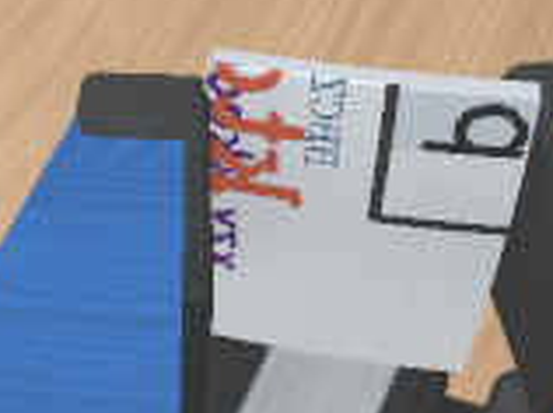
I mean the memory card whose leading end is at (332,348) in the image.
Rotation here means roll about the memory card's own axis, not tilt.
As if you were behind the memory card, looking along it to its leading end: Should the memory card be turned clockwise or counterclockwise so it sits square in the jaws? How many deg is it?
18 deg counterclockwise

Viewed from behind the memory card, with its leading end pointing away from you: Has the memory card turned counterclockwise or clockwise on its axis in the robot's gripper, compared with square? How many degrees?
18 deg clockwise
